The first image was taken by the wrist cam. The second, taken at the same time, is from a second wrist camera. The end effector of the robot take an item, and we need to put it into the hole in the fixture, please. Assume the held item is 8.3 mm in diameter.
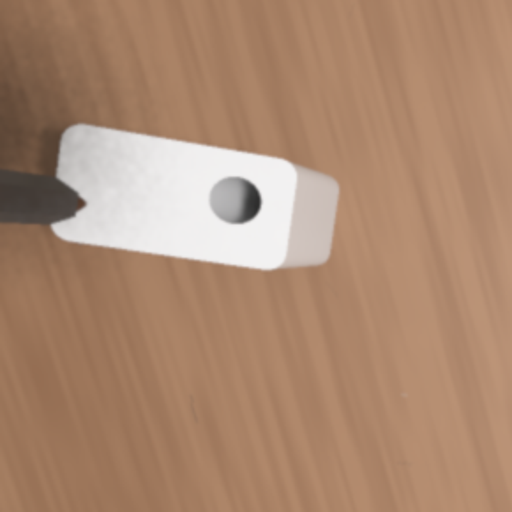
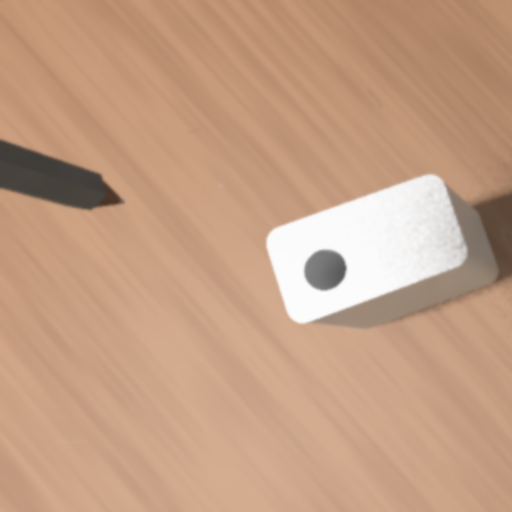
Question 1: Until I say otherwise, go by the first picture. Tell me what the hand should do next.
Move the item 4.9 mm up in the image and 3.2 mm away from the camera. Then guide it straight in.
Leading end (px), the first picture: (85, 204)
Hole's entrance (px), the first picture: (235, 200)
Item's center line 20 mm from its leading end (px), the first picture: (20, 197)
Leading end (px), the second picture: (122, 201)
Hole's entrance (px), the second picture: (325, 269)
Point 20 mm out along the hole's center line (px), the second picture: (296, 261)
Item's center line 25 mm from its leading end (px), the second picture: (24, 171)
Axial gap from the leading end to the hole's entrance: 88.2 mm
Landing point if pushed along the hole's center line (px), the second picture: (310, 259)
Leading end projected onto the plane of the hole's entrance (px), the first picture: (246, 219)

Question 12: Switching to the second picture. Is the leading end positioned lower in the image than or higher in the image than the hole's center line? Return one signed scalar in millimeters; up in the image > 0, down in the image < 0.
1.8

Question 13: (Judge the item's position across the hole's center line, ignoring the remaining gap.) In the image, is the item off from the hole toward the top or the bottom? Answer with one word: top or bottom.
top
